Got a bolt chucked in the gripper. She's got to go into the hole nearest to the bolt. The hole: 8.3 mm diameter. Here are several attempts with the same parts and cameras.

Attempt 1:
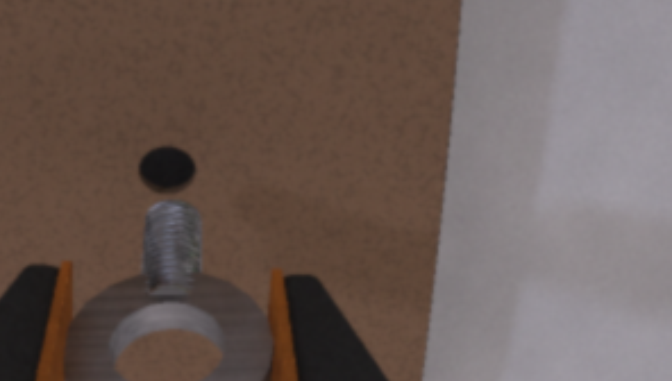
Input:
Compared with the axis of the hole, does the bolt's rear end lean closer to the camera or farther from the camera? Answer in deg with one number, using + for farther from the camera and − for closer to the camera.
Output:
6
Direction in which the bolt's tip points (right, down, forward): [0.01, -0.75, 0.66]
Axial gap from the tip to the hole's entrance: 10 mm

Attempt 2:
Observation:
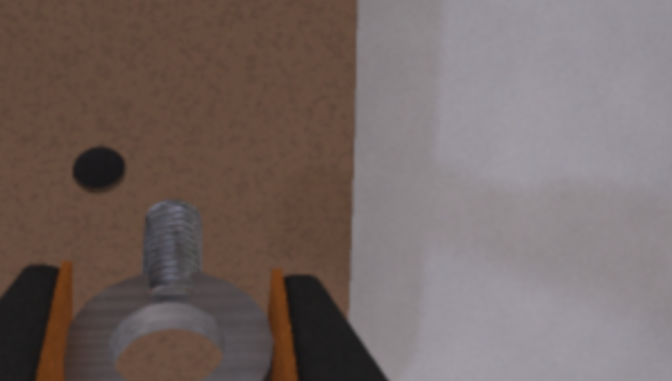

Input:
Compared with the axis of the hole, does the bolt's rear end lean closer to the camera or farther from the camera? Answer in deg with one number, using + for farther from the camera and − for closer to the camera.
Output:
8
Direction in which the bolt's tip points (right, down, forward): [0.01, -0.75, 0.66]
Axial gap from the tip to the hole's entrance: 20 mm

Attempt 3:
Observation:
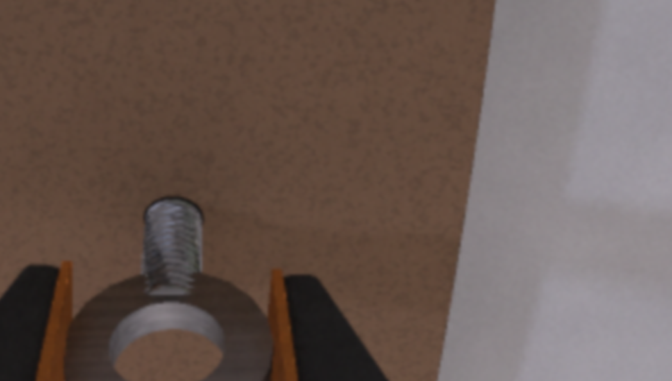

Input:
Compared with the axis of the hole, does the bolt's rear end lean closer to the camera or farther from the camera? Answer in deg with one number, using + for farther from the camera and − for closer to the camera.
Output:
0
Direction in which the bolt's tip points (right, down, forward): [0.01, -0.75, 0.66]
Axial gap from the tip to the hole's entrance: 0 mm

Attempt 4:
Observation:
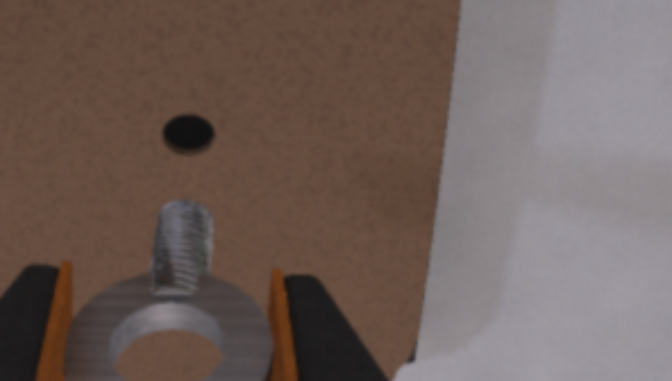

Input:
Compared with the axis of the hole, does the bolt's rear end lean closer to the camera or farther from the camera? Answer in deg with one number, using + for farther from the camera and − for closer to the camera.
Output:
0
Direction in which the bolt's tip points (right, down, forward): [0.08, -0.75, 0.66]
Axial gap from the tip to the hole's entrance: 24 mm

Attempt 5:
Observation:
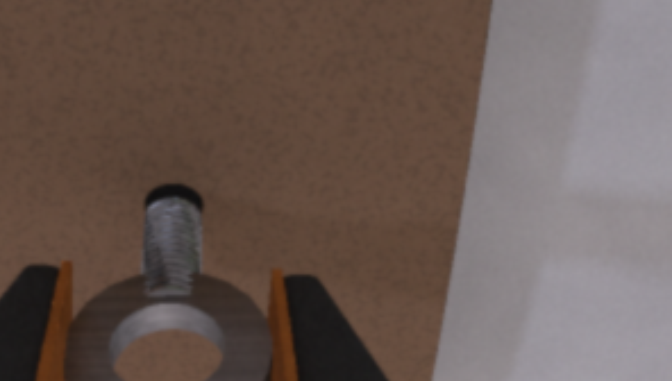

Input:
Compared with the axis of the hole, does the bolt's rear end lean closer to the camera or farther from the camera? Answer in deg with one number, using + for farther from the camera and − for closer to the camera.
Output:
0
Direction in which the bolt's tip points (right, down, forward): [0.01, -0.76, 0.65]
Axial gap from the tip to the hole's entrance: 2 mm

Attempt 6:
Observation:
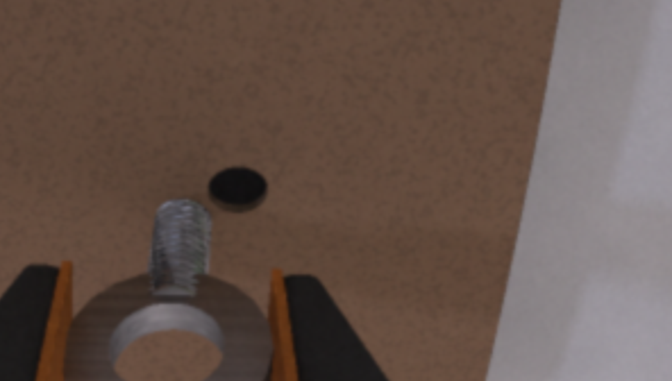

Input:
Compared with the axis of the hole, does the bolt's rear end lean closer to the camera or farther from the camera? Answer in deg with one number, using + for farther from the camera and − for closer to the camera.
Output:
1
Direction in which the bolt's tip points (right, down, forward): [0.06, -0.76, 0.65]
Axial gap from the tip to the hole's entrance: 2 mm

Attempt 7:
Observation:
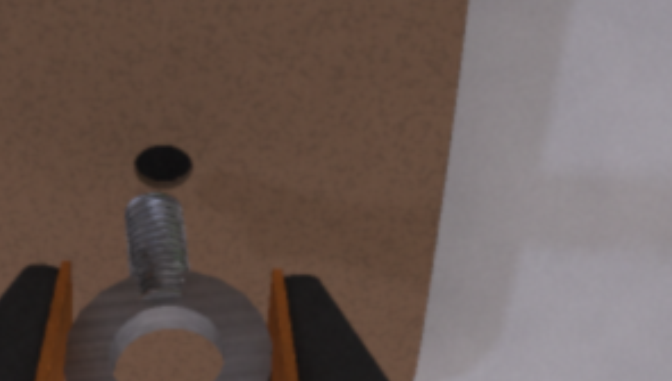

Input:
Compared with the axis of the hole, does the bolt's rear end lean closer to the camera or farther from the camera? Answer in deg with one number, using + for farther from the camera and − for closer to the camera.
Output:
6
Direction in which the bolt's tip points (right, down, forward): [-0.10, -0.82, 0.56]
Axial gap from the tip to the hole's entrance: 8 mm

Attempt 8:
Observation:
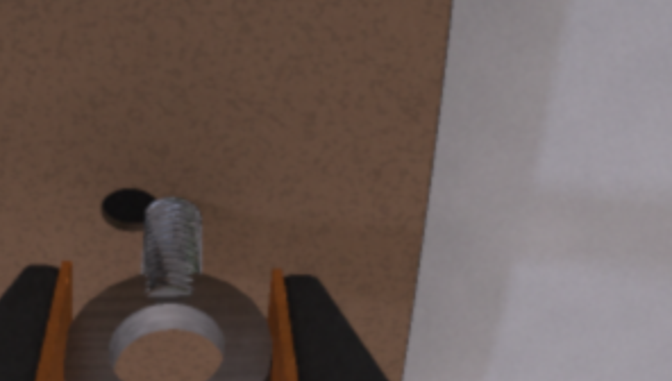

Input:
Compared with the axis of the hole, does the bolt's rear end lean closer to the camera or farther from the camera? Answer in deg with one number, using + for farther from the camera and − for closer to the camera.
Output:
0
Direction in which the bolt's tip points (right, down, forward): [0.01, -0.77, 0.63]
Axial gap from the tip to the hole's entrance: 0 mm
